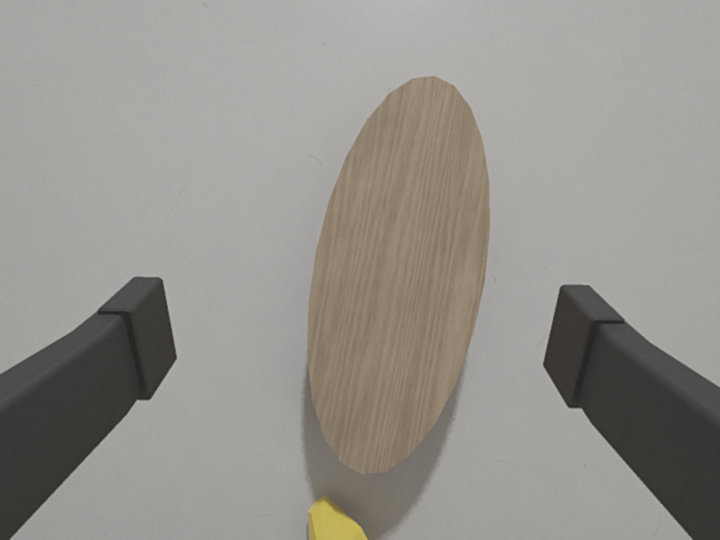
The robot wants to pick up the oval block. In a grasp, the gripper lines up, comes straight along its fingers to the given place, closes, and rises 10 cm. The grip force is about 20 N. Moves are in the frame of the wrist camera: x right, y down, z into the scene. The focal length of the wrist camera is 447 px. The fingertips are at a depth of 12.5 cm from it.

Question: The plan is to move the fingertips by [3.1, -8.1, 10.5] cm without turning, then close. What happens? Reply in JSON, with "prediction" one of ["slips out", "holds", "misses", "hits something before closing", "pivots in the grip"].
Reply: {"prediction": "holds"}
